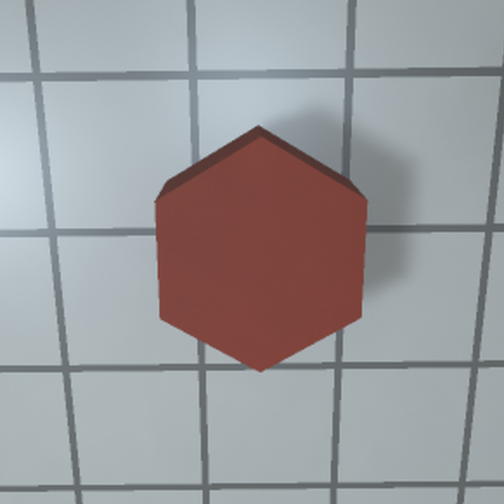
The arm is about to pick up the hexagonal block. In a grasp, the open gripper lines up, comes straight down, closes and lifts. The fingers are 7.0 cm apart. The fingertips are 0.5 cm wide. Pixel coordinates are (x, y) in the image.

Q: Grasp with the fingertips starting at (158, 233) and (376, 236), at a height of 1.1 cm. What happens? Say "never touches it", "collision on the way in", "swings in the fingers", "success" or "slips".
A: success
